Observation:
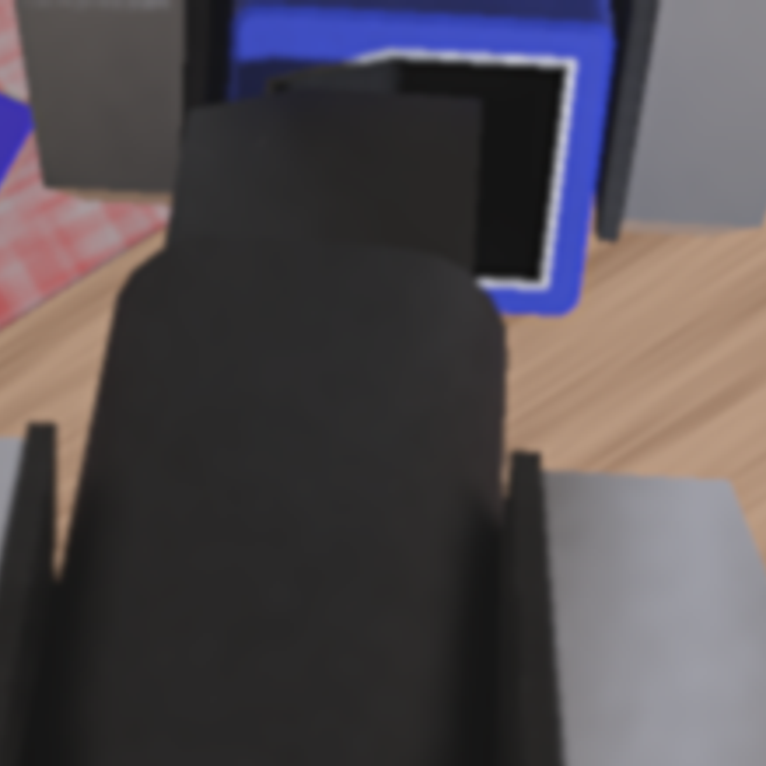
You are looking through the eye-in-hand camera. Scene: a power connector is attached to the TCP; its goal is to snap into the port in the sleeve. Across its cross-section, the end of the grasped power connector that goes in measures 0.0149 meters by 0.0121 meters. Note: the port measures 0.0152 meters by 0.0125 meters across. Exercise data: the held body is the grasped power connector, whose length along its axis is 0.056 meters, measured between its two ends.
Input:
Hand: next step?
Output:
Tilt the power connector's rear end 2 degrees right and 5 degrees to the near side, pivoting on its leading end. Move the power connector 4.3 mm right. Then push it straight in.
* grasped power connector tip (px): (328, 190)
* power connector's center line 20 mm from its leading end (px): (301, 413)
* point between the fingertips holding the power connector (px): (274, 567)
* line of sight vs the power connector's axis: 31 degrees
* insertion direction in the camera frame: [0.07, -0.62, 0.78]
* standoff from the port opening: 2.9 mm
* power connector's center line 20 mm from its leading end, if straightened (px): (319, 380)
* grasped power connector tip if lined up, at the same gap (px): (410, 193)
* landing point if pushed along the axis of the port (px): (329, 166)
